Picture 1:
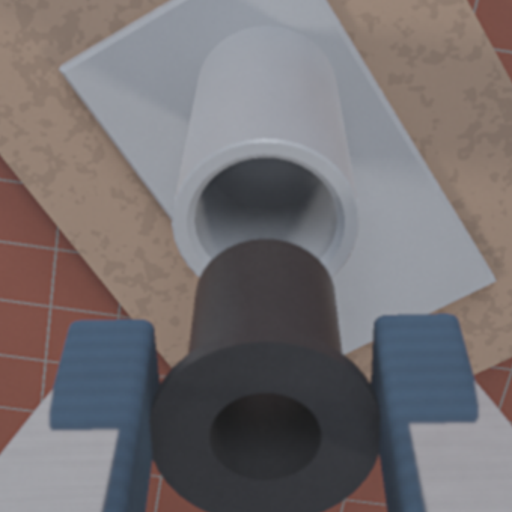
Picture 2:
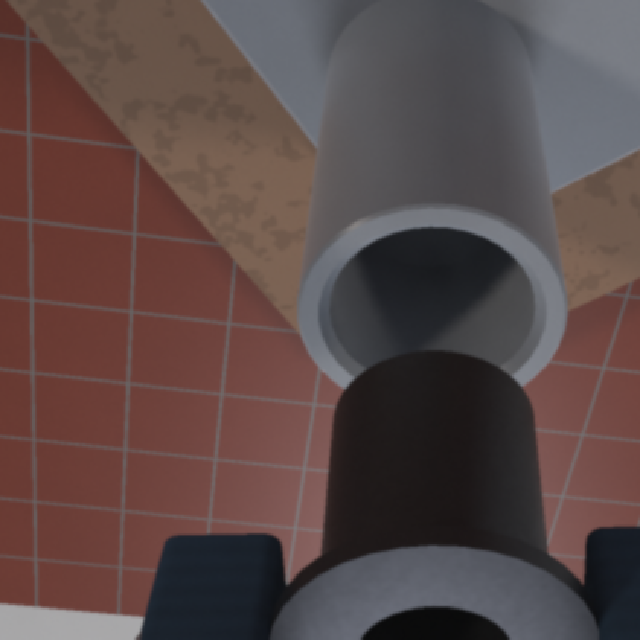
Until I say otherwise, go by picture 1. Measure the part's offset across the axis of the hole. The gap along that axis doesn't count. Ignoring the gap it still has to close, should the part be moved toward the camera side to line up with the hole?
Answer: Yes
